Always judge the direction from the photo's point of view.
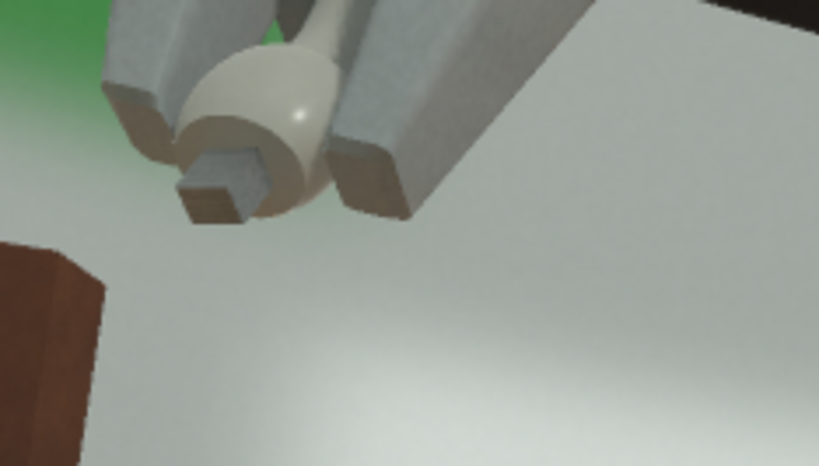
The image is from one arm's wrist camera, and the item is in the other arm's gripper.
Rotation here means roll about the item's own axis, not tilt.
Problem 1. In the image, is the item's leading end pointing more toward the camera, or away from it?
Toward
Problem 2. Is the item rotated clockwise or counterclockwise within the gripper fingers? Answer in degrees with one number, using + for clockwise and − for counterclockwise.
-16
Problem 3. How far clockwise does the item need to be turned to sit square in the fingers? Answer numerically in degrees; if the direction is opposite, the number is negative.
16
